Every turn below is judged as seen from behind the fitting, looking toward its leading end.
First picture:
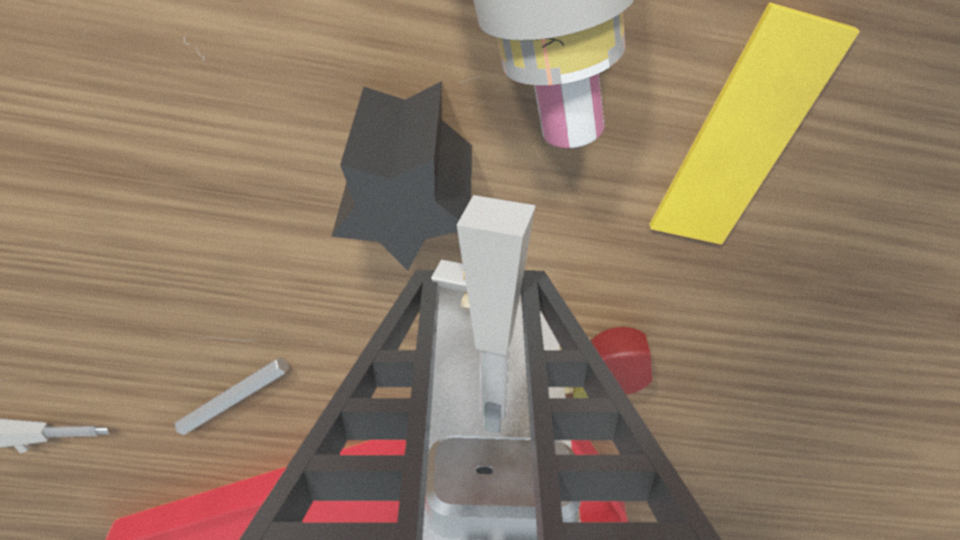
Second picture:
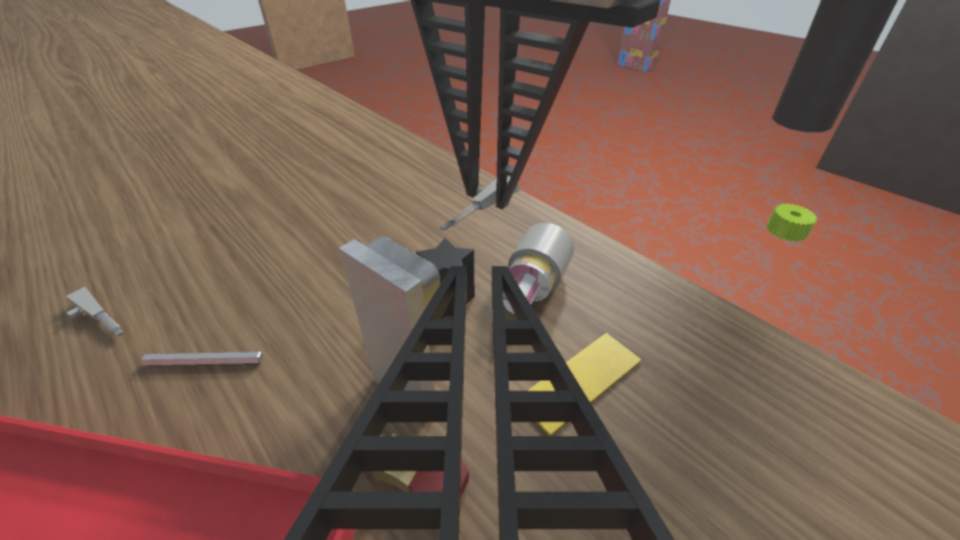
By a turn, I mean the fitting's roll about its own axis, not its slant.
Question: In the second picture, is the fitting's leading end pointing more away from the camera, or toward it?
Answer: toward
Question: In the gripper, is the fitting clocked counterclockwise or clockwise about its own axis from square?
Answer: clockwise
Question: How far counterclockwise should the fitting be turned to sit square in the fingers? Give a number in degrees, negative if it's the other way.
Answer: 17
